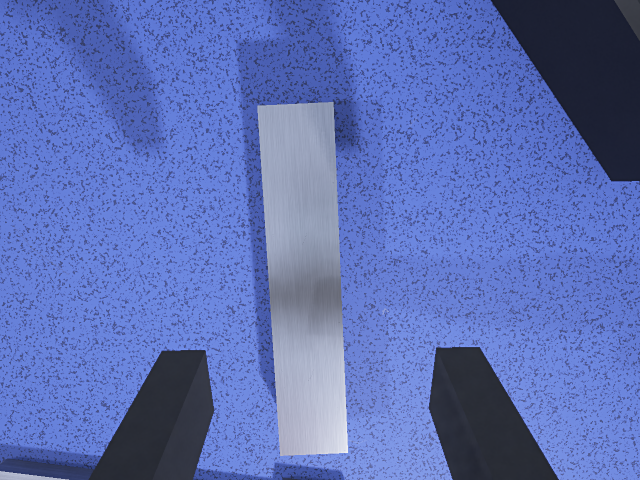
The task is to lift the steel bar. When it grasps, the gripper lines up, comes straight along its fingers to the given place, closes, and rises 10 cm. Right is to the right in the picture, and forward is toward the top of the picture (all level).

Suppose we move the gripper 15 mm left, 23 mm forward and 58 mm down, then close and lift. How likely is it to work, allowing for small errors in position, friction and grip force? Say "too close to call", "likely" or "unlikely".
likely

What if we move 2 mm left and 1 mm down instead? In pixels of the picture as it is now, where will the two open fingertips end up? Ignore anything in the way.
[207, 375] and [424, 373]
